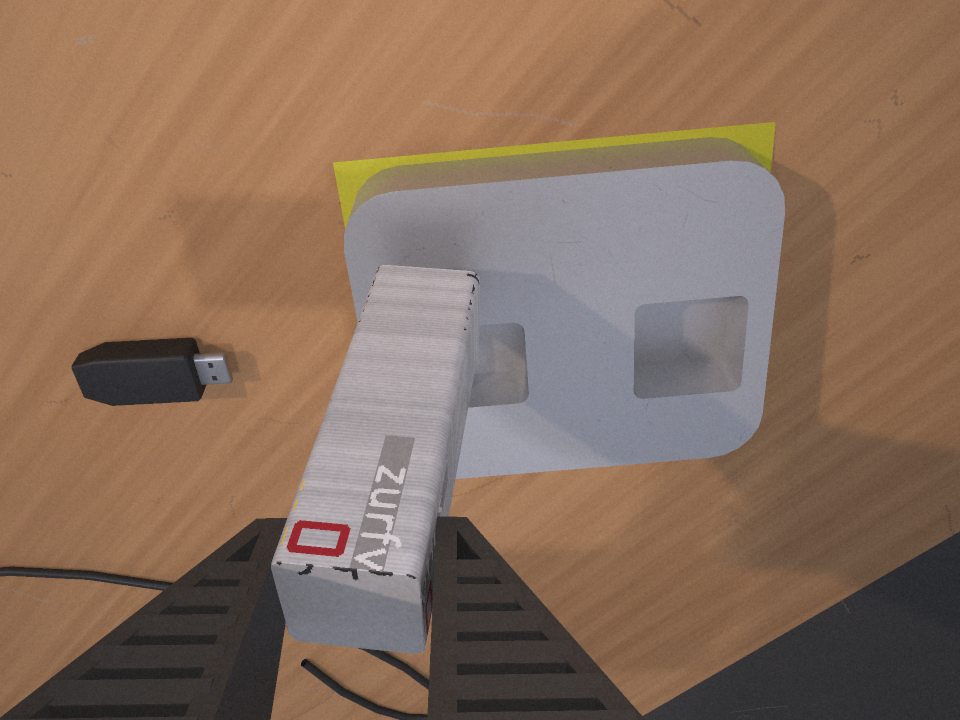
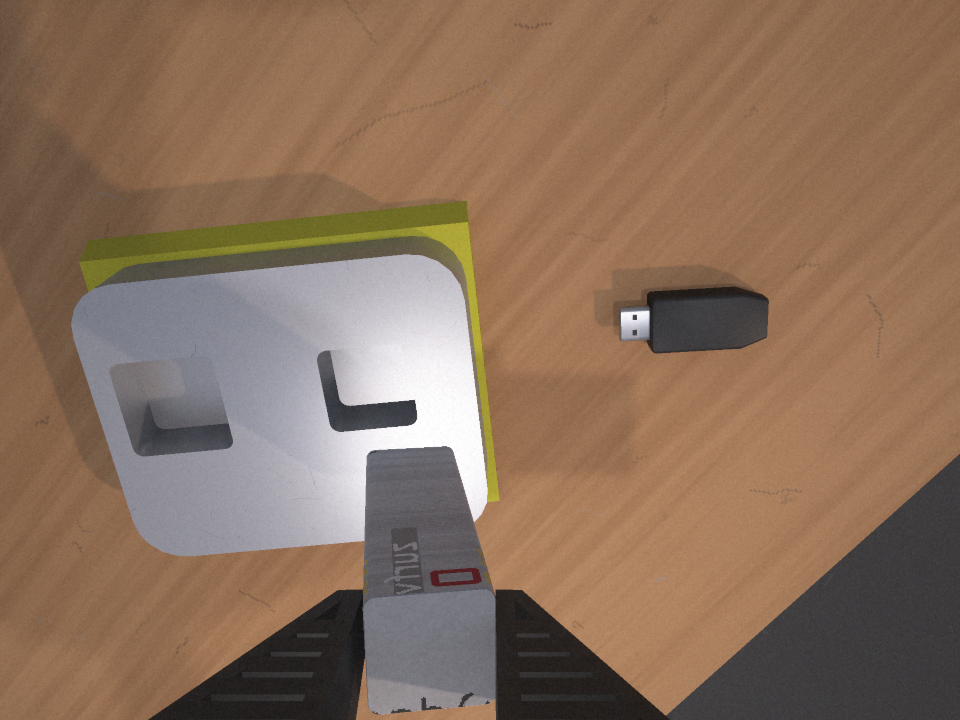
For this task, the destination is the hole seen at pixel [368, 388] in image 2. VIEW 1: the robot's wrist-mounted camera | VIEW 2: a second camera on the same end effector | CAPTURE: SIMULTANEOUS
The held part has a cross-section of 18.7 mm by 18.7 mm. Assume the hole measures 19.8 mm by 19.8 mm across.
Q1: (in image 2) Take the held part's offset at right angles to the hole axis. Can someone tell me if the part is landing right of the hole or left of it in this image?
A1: It's landing right of it.

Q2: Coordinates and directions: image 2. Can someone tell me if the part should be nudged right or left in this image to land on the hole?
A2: It should be nudged left.

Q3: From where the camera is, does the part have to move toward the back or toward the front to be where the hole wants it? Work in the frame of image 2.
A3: front

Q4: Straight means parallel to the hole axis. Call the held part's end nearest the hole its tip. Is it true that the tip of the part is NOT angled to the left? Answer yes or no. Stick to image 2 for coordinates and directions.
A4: no

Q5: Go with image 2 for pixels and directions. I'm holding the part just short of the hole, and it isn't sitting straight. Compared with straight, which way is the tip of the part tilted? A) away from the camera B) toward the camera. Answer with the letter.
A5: A

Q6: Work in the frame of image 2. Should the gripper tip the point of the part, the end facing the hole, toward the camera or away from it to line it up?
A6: Toward the camera

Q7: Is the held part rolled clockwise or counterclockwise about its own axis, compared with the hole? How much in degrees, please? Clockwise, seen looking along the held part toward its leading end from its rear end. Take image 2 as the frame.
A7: clockwise, 6 degrees

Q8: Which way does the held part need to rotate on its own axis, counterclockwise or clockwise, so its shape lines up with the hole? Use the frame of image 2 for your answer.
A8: counterclockwise

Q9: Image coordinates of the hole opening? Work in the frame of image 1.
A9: (479, 367)

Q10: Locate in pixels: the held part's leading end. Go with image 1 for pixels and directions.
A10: (429, 309)

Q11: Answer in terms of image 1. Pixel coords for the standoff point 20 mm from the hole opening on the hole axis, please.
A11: (481, 423)

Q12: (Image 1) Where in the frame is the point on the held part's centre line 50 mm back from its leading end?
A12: (372, 527)

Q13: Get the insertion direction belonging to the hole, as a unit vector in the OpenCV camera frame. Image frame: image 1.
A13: [-0.03, -0.52, 0.85]

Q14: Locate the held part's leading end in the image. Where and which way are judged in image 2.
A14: (411, 488)

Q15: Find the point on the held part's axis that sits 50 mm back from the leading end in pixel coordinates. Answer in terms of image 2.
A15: (425, 605)

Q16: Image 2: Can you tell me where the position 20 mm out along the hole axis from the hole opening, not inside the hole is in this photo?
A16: (354, 432)

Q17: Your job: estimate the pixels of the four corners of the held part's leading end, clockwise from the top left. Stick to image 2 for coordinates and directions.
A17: (366, 450), (453, 445), (455, 526), (369, 531)

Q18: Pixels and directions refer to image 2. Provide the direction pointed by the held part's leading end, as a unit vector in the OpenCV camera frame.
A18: [-0.13, -0.22, 0.97]

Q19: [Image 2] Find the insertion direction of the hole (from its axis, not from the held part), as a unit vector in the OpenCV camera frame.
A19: [0.00, -0.40, 0.92]

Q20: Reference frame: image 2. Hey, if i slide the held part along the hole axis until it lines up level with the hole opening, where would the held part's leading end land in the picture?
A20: (415, 464)

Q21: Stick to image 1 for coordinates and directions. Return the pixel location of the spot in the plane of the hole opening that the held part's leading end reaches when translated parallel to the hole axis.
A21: (431, 284)
